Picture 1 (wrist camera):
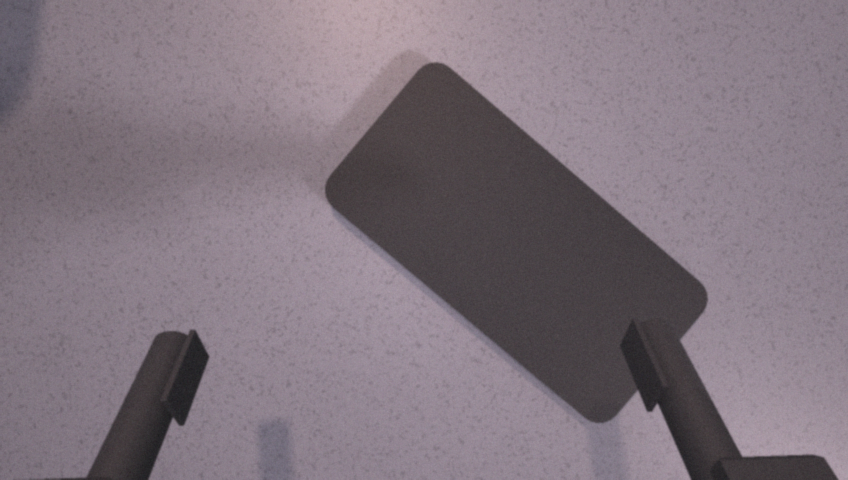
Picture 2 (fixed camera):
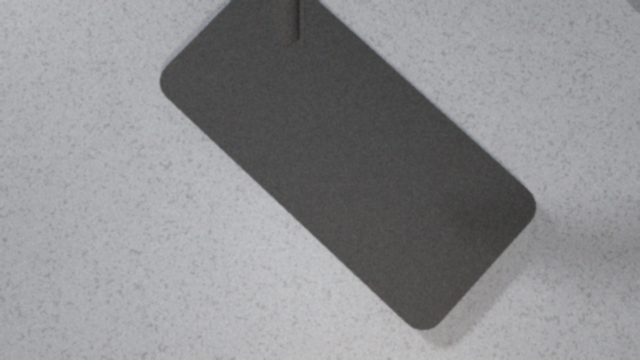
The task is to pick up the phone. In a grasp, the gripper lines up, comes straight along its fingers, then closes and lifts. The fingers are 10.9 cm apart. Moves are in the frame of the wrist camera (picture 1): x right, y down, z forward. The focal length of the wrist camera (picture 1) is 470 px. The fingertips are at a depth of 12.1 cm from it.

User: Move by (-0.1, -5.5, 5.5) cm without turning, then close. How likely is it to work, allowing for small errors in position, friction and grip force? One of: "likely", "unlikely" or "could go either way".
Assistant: unlikely
